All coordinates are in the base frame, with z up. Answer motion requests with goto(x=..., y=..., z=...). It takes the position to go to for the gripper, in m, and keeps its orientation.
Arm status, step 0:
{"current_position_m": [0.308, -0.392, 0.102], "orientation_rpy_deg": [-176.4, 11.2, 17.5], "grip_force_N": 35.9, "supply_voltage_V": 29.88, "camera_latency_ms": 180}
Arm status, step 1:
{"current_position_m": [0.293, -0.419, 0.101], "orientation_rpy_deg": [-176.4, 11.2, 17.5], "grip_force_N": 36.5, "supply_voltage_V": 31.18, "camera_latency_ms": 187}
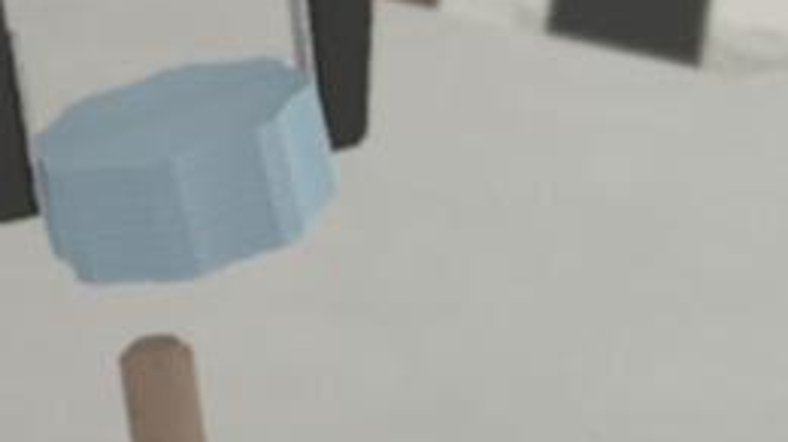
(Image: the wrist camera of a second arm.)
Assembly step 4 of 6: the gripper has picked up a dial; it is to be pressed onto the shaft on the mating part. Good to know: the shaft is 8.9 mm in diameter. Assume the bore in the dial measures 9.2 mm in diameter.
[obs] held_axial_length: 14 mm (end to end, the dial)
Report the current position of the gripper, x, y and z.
[0.293, -0.419, 0.101]
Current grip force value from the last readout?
36.5 N
